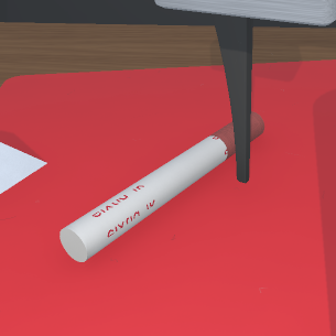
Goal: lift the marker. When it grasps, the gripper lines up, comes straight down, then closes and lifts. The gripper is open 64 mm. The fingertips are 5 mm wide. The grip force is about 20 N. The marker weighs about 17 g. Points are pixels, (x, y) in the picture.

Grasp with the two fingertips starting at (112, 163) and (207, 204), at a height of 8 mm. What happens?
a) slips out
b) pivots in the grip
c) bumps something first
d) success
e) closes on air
d
